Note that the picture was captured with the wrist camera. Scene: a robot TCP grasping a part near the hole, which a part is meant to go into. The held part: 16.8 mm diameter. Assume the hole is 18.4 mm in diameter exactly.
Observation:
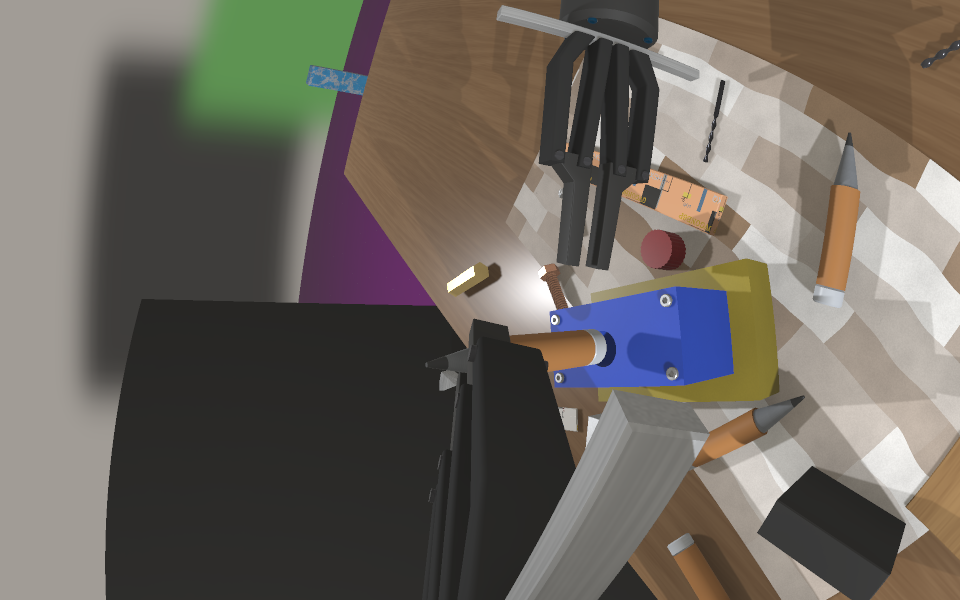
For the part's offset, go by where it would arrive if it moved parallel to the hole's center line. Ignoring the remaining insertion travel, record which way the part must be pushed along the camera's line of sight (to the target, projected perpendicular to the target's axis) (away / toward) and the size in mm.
Away, 6.4 mm
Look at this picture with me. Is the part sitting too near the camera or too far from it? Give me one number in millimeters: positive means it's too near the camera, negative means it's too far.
+6.4 mm
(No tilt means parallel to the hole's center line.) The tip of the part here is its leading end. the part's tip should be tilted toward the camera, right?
yes
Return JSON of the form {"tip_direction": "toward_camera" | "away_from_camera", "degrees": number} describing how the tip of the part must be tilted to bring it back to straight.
{"tip_direction": "toward_camera", "degrees": 3}
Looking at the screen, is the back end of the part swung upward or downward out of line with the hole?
downward
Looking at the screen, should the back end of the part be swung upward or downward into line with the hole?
upward
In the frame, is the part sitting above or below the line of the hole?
Above
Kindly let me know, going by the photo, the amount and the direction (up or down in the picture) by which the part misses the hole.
Up, 1.5 mm
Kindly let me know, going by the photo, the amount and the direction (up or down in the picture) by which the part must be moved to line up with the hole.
Down, 1.5 mm
